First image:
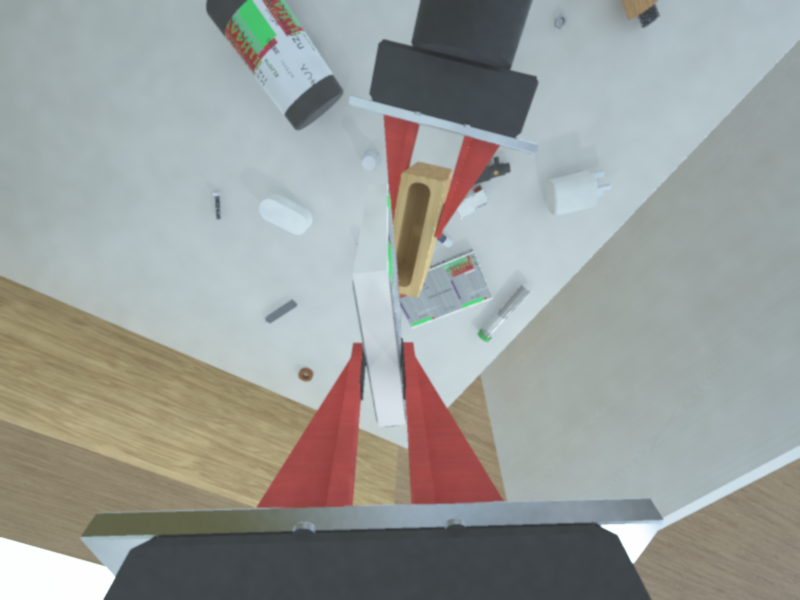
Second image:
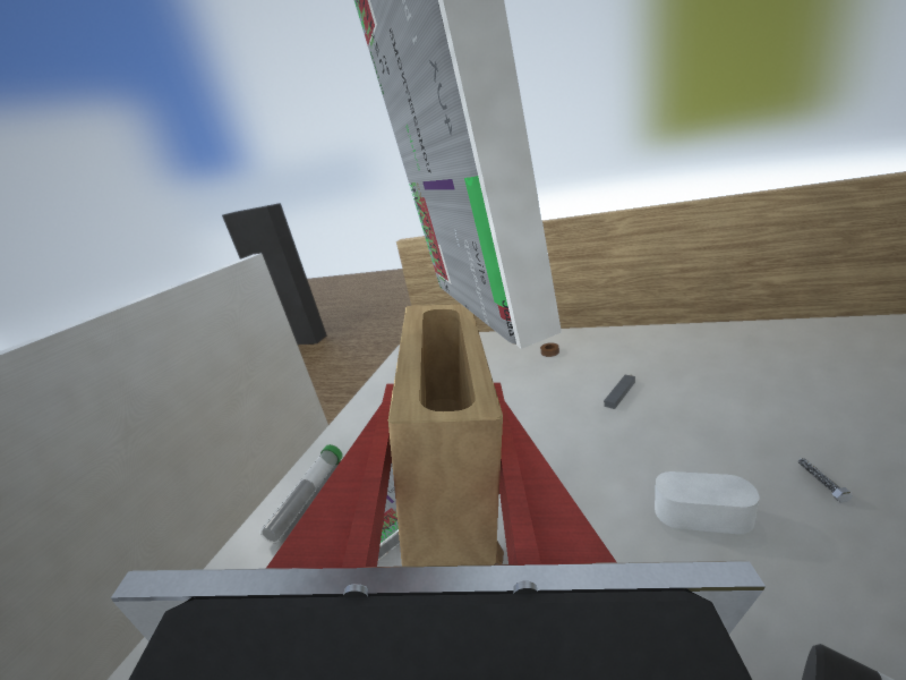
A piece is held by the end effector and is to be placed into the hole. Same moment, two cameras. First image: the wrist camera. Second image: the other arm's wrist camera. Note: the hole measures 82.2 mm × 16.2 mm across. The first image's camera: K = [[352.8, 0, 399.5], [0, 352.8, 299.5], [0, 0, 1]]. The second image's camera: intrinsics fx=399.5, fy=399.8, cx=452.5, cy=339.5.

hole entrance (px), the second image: [443, 347]
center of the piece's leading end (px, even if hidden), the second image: [485, 302]
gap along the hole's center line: 16 mm
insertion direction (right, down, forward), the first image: [0.22, -0.47, 0.86]
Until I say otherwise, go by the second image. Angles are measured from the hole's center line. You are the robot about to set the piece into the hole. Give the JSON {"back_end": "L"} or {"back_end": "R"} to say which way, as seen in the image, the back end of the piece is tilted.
{"back_end": "L"}
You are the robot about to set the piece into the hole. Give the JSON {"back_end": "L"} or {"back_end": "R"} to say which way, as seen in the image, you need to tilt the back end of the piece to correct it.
{"back_end": "R"}
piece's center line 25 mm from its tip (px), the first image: [384, 256]
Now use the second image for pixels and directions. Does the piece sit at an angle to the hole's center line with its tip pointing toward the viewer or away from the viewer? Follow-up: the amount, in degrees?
away, 1°
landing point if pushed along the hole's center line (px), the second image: [484, 344]
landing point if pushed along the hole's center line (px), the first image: [390, 234]
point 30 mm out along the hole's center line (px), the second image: [441, 266]
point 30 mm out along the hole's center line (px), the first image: [401, 253]
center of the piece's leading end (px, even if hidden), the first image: [384, 242]
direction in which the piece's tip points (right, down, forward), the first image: [-0.03, -0.52, 0.86]
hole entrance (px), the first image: [409, 238]
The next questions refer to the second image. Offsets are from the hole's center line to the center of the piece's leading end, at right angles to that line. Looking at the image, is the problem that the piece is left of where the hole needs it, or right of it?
It's right of it.
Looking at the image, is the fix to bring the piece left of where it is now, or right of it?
The fix is to bring it left.
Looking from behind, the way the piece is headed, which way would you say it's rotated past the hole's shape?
Counterclockwise.
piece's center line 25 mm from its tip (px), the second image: [467, 233]
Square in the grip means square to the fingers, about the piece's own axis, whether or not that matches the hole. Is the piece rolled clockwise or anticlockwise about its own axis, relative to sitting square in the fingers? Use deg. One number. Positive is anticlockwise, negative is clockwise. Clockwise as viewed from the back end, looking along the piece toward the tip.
5
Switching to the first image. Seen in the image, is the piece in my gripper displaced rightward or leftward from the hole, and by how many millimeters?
Leftward, 15 mm
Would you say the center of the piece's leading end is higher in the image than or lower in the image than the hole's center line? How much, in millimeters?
higher, 2 mm
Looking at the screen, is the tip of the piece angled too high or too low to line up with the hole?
Too high
